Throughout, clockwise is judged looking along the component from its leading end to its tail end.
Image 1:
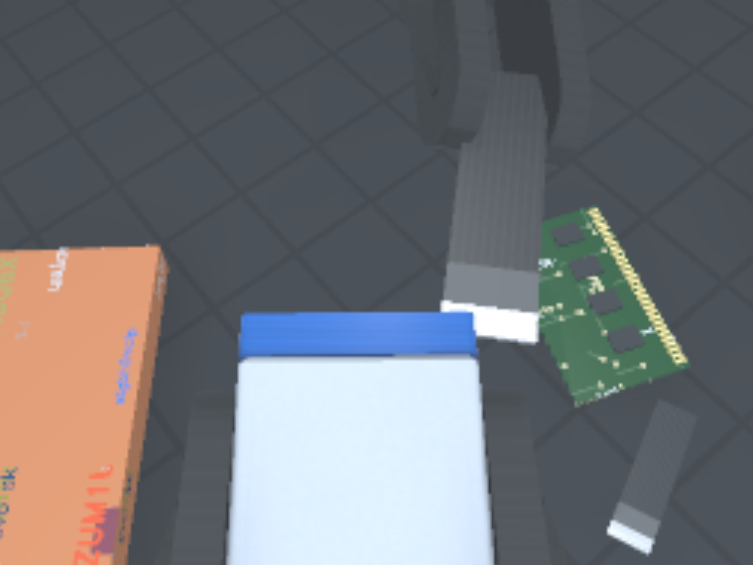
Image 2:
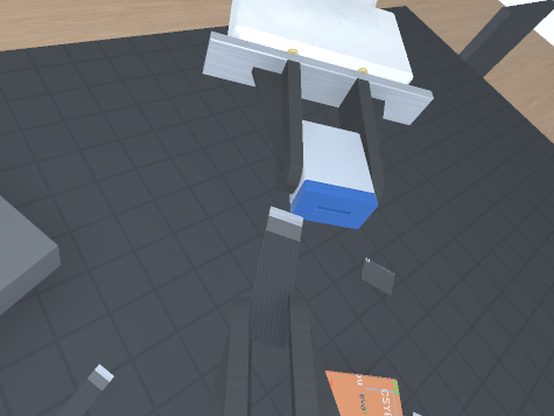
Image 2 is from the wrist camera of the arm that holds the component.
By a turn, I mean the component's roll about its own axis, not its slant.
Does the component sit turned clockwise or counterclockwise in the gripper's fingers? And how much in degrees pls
Counterclockwise, 19.4°
